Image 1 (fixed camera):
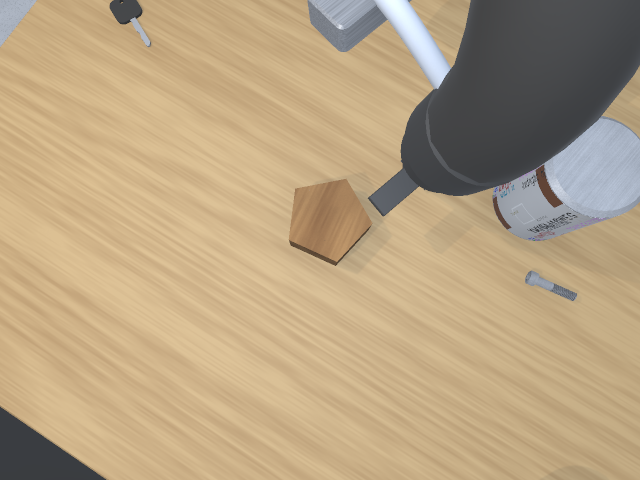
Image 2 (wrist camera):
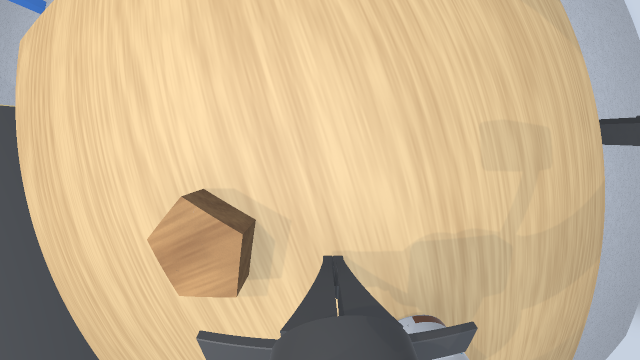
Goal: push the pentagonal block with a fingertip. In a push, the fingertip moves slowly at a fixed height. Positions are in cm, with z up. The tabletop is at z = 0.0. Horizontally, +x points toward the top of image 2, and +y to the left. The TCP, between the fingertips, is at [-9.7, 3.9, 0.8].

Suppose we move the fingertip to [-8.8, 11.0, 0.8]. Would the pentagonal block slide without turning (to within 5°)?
Yes

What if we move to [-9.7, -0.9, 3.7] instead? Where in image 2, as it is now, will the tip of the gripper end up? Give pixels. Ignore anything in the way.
[415, 277]

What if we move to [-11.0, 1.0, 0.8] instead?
[373, 276]
